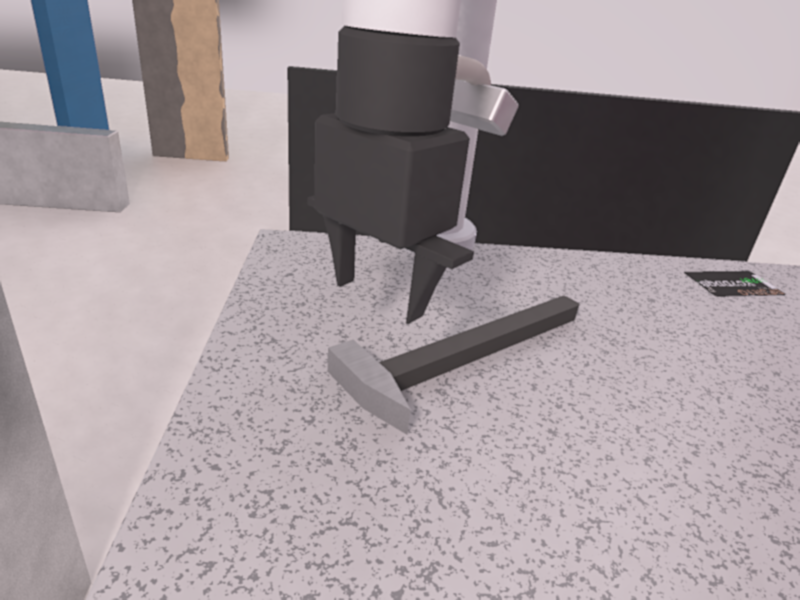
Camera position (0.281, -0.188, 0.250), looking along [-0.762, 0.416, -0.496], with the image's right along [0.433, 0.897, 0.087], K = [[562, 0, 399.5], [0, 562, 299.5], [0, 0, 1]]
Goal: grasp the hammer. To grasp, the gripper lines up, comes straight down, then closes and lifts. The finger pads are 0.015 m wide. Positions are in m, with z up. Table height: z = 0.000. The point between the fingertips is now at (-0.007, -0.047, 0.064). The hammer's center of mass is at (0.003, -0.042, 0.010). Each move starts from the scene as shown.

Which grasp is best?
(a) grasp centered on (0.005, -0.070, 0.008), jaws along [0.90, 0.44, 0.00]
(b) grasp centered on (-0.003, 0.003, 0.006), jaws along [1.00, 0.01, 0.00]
(b)

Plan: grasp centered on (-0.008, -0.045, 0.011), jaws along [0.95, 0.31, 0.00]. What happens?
It's held firmly, and lifts cleanly.

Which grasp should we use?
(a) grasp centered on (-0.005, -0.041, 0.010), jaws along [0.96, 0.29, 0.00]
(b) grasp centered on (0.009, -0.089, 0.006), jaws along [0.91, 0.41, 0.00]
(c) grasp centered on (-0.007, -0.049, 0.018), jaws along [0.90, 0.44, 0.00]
(a)
